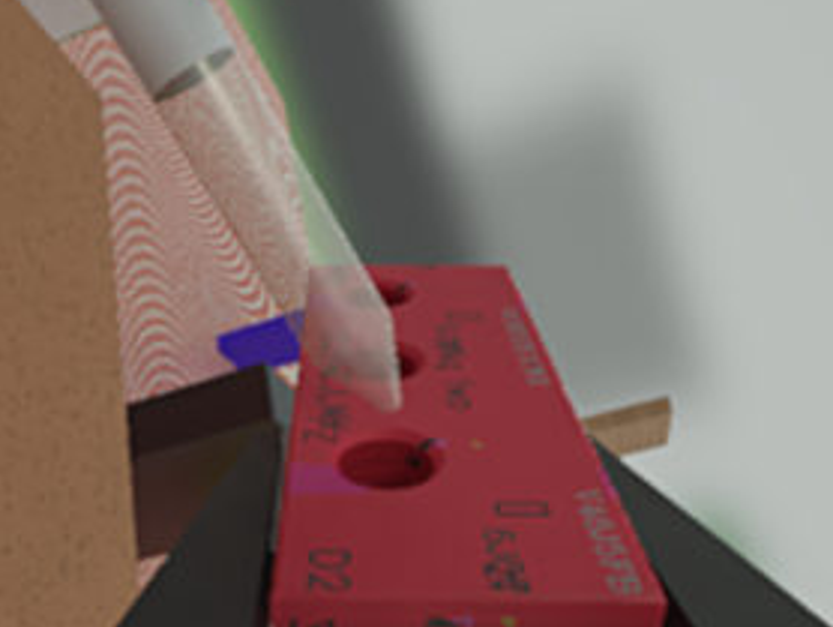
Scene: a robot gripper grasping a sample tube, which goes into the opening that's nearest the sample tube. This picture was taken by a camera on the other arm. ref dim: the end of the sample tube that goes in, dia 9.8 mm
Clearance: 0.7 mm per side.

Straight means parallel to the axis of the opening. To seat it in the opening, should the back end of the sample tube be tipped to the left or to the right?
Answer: right
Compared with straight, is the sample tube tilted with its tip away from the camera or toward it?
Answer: It's tilted with its tip toward the camera.
